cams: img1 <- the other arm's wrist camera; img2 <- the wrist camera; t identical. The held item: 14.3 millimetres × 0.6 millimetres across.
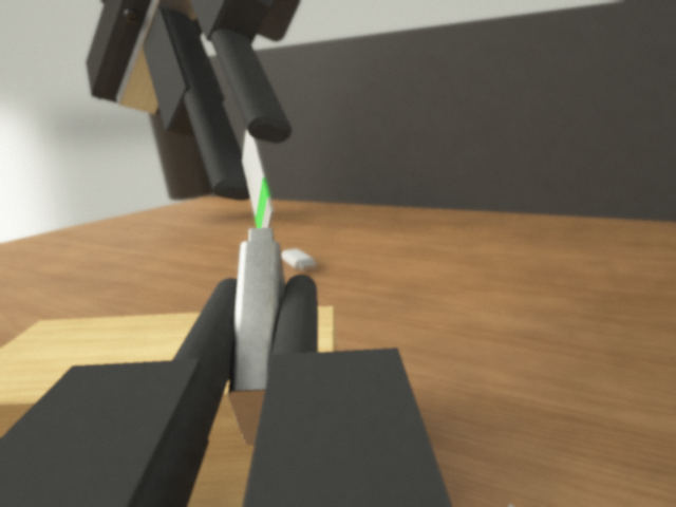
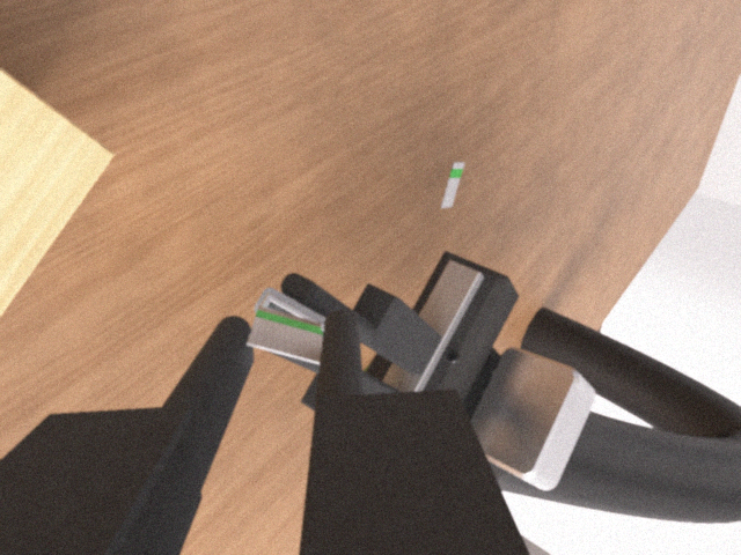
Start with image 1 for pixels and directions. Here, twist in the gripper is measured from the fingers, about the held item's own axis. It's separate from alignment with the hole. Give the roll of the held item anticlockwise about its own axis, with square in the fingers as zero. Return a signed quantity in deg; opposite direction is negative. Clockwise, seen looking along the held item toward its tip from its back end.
-20.6

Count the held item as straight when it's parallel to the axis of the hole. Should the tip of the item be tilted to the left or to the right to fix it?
The tip should be tilted to the left.

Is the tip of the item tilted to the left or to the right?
The tip is tilted to the right.

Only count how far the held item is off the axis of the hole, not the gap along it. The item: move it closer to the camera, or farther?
Closer

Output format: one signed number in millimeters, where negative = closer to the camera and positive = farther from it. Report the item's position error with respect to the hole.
1.8

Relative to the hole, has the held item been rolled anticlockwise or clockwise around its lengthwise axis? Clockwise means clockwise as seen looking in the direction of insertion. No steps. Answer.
anticlockwise

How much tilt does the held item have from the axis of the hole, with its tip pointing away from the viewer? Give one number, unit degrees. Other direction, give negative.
5.1

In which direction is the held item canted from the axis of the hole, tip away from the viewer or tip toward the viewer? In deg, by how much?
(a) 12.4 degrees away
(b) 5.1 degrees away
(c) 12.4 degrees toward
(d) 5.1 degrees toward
b
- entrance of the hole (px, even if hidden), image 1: [266, 256]
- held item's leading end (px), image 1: [268, 232]
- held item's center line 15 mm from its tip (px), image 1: [256, 183]
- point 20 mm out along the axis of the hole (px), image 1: [269, 192]
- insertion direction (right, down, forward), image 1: [0.05, 0.75, -0.66]
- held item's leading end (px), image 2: [289, 315]
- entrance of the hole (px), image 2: [296, 319]
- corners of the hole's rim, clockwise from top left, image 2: [270, 301], [325, 332], [322, 337], [267, 306]
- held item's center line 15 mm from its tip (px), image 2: [288, 332]
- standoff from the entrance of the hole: 8.7 mm
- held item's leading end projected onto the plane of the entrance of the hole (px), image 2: [289, 316]
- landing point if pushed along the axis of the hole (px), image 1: [266, 262]
